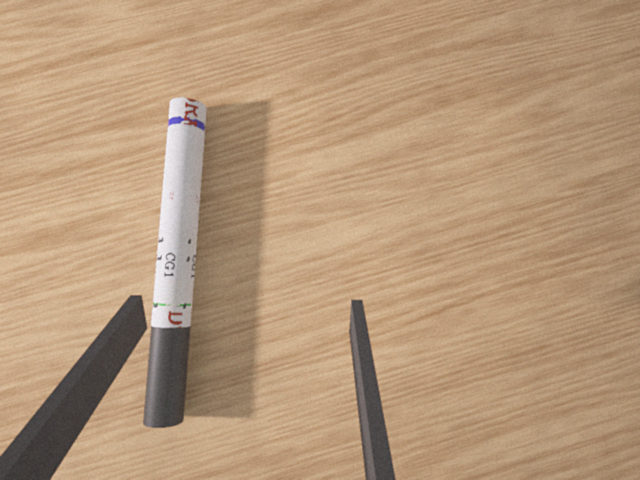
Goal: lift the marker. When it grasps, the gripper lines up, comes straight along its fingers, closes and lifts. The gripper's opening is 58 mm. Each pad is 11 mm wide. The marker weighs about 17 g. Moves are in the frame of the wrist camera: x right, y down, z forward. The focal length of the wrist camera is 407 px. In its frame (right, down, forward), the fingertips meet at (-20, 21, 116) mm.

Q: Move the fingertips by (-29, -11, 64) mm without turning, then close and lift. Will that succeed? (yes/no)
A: yes
